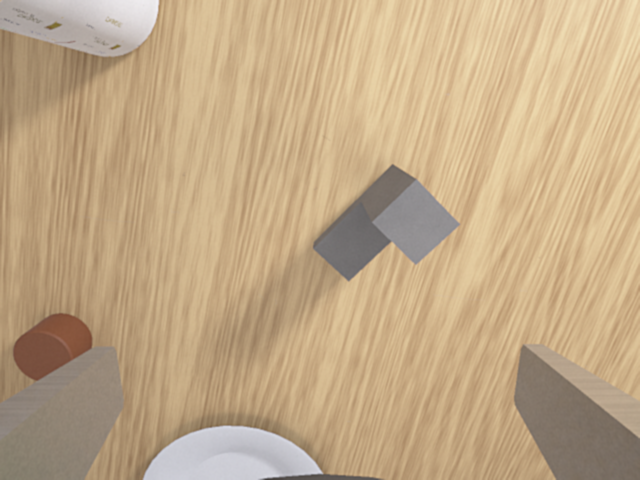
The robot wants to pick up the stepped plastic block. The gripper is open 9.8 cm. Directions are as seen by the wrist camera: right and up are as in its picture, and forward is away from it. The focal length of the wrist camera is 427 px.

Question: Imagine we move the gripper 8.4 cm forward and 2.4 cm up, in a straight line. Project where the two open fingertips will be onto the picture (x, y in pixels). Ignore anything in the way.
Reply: (207, 260) and (428, 259)

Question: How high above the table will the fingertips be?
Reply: 10.5 cm

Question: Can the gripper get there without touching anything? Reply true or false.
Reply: true
